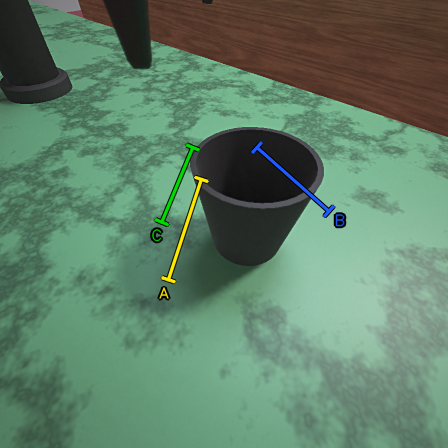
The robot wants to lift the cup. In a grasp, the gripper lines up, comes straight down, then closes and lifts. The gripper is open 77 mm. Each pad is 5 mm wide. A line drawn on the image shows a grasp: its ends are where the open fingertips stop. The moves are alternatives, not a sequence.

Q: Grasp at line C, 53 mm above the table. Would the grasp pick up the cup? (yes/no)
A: no

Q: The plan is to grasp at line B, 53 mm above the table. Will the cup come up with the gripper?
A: No
